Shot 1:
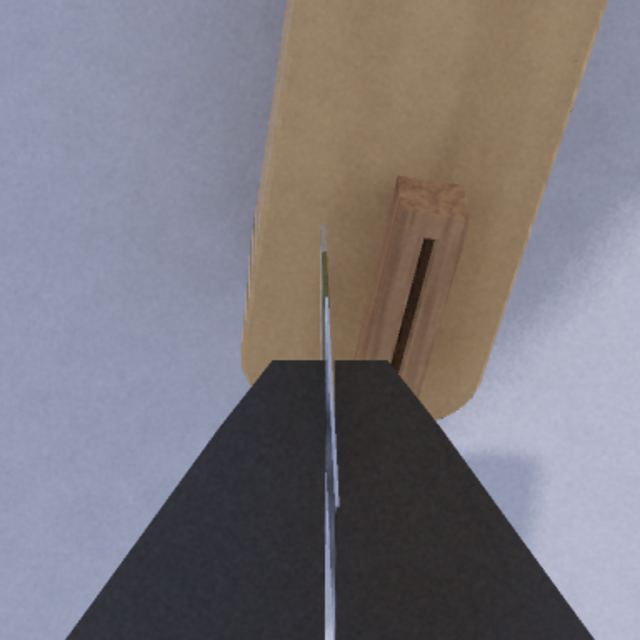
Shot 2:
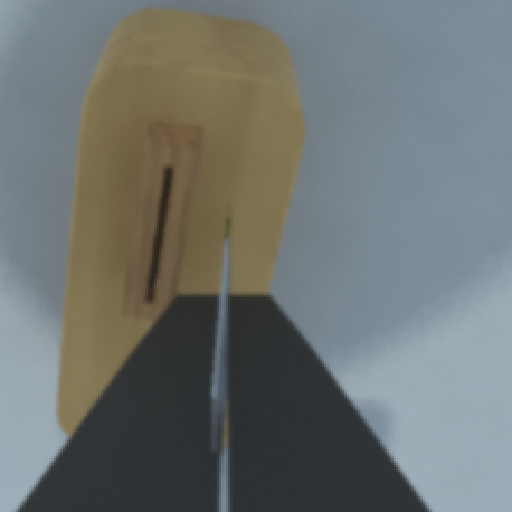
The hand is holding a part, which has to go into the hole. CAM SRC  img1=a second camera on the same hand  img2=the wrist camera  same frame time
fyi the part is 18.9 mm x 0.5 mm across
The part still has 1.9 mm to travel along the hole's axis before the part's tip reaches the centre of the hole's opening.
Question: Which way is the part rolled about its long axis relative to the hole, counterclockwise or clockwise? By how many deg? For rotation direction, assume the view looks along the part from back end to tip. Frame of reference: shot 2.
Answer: Counterclockwise, 10°

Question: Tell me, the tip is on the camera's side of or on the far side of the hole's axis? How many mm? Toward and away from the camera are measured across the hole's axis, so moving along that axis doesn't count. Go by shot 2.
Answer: Far side, 3 mm

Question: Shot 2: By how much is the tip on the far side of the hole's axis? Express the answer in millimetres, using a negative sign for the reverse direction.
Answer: 3

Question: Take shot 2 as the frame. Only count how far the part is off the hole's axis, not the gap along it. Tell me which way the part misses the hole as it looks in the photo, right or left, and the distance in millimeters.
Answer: Right, 9 millimeters

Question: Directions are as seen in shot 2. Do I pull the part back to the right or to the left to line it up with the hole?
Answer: left

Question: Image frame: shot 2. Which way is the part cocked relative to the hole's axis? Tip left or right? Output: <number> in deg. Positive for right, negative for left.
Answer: 2

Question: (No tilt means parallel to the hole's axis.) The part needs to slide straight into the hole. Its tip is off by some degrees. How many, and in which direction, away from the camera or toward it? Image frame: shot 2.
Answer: 7 degrees, away from the camera.

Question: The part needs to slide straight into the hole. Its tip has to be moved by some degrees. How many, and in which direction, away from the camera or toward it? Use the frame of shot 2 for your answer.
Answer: 7 degrees, toward the camera.

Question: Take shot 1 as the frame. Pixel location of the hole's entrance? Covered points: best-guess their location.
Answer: [408, 321]

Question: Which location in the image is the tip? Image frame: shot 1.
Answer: [322, 299]

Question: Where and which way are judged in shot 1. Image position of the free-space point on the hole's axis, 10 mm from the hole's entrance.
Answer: [415, 385]

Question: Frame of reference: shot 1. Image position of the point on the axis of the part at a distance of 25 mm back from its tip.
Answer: [332, 511]

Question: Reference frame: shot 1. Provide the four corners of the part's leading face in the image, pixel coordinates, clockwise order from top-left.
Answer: [320, 226], [325, 226], [325, 365], [320, 365]

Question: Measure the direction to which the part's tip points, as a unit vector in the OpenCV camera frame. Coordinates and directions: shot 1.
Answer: [-0.04, -0.69, 0.73]

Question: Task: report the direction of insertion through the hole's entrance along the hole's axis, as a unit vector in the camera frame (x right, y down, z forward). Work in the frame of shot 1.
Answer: [-0.01, -0.60, 0.80]

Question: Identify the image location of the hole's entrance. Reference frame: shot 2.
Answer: [158, 238]

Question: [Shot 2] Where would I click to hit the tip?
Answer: [229, 275]

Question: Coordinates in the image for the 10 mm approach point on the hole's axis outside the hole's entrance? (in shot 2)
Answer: [152, 285]

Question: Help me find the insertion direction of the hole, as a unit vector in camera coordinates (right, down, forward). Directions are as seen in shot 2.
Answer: [0.01, -0.54, 0.84]

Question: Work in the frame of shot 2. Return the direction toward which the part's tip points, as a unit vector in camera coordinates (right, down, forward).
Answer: [0.04, -0.44, 0.90]

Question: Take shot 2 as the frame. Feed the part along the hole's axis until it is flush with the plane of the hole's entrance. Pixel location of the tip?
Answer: [229, 267]

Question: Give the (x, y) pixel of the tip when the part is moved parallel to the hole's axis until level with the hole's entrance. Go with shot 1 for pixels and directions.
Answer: [322, 288]

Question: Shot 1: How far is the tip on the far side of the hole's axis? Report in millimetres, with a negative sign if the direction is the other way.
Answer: -5

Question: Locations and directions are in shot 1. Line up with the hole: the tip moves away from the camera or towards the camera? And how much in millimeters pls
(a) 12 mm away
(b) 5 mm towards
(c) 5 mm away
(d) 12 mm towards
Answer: c

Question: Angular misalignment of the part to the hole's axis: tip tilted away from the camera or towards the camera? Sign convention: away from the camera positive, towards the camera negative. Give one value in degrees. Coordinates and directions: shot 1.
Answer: -7

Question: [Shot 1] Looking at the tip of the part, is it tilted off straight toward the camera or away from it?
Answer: Toward
